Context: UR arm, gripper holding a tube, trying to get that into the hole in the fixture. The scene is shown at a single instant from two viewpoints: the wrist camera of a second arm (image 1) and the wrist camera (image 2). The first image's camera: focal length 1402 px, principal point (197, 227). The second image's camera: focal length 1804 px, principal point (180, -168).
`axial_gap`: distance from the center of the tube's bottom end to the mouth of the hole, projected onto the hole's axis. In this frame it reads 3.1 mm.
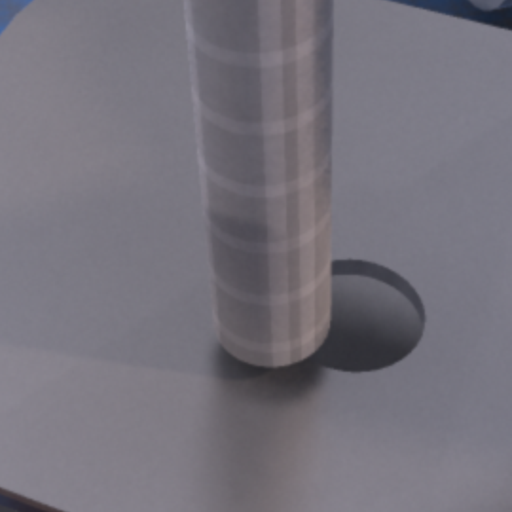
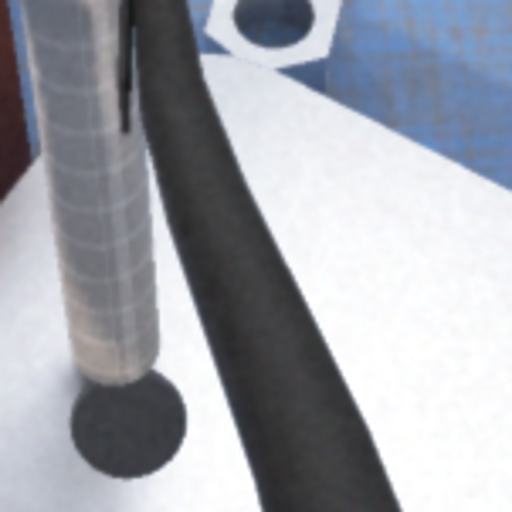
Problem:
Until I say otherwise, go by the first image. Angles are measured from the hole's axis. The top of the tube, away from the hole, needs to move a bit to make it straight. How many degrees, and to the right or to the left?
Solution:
3° to the right

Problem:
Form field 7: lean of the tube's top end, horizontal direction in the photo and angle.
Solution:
Left, 3°
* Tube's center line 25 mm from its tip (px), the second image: (103, 229)
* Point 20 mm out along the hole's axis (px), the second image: (122, 343)
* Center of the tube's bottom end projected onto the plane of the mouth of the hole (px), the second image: (116, 355)

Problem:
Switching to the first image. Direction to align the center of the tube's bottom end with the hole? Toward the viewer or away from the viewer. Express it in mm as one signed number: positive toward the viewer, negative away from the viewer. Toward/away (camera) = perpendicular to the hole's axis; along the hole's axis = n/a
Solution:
-3.9
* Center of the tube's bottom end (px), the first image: (271, 319)

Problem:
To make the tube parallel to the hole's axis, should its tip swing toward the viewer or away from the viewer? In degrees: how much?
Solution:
1° toward
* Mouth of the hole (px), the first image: (352, 313)
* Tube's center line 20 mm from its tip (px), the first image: (265, 170)
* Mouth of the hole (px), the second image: (129, 420)
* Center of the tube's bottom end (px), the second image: (115, 343)
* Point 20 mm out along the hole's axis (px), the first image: (366, 166)
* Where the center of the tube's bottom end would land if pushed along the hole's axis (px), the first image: (271, 339)
